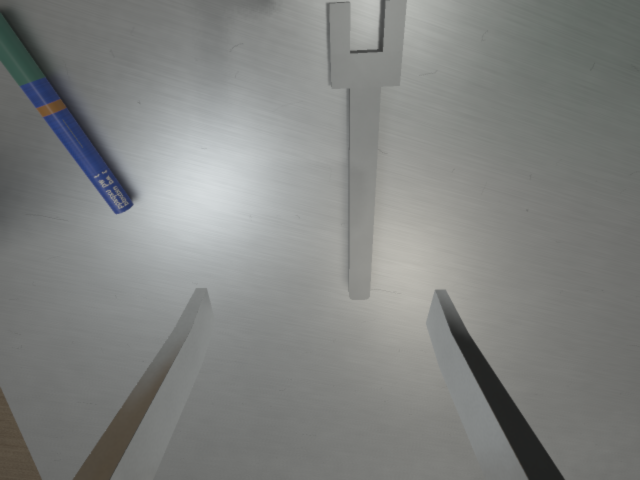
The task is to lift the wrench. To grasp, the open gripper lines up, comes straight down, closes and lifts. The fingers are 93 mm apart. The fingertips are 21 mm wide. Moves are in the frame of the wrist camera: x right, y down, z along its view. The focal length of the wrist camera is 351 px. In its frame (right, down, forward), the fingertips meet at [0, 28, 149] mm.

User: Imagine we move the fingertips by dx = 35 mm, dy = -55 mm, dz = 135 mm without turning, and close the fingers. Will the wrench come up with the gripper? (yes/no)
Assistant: yes

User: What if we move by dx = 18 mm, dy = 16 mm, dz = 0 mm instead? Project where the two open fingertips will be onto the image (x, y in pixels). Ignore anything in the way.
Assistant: [254, 344] and [473, 345]

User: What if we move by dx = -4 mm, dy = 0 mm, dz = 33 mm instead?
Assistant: [223, 294] and [402, 295]
